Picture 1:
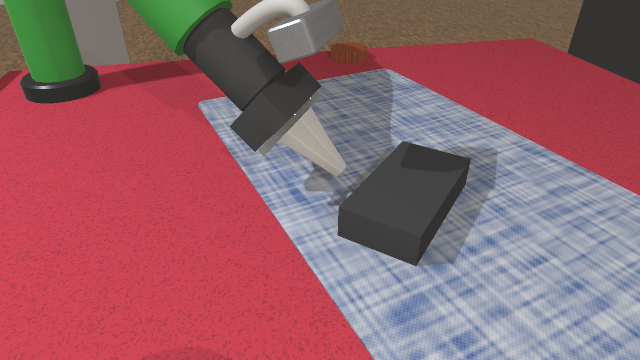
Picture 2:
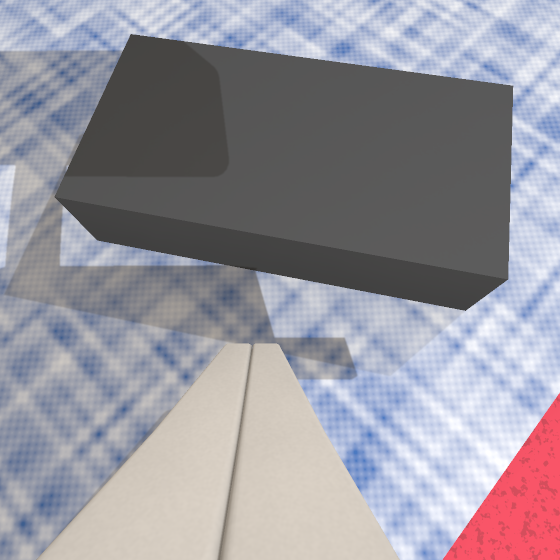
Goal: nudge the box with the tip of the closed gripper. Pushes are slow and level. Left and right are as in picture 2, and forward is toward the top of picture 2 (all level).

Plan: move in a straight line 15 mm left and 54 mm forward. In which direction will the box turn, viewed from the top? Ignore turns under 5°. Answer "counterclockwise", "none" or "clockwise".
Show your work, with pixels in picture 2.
The push goes from [253, 354] to [208, 174].
In picture 2, it goes mostly up.
The center of mass is at [292, 167]. Projected to the push's height, it's at [292, 160].
The push's line passes left of the center of mass.
Pushing up, left of the center of mass, turns it clockwise.
Answer: clockwise

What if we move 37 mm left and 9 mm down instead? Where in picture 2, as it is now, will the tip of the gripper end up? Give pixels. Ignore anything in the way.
[121, 361]
